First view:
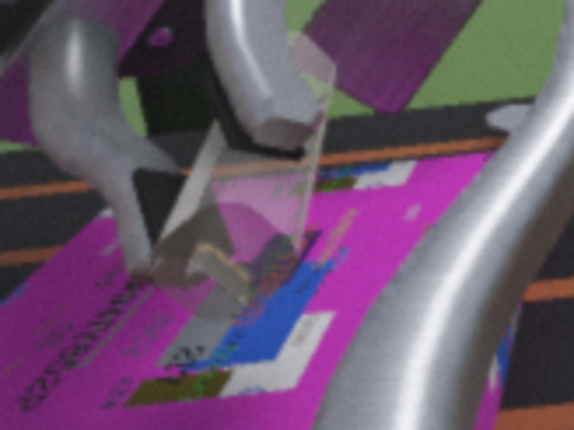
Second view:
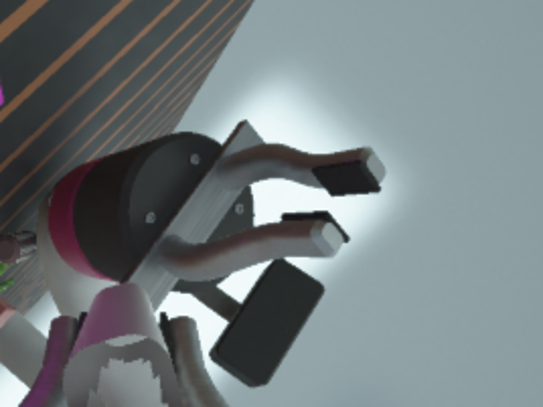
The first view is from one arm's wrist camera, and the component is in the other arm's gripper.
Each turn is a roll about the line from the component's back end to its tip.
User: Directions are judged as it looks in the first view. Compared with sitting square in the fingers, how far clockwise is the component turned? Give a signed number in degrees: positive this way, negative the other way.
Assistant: 15.8

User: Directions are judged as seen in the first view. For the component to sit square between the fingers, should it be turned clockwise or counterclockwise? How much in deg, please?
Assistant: Counterclockwise, 15.8°

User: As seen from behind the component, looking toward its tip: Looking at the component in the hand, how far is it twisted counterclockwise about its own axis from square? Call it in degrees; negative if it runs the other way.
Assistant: 15.8

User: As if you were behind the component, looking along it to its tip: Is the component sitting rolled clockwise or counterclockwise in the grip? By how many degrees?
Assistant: Counterclockwise, 15.8°

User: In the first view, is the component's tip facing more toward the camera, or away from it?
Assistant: Toward

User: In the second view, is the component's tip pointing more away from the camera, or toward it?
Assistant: Away
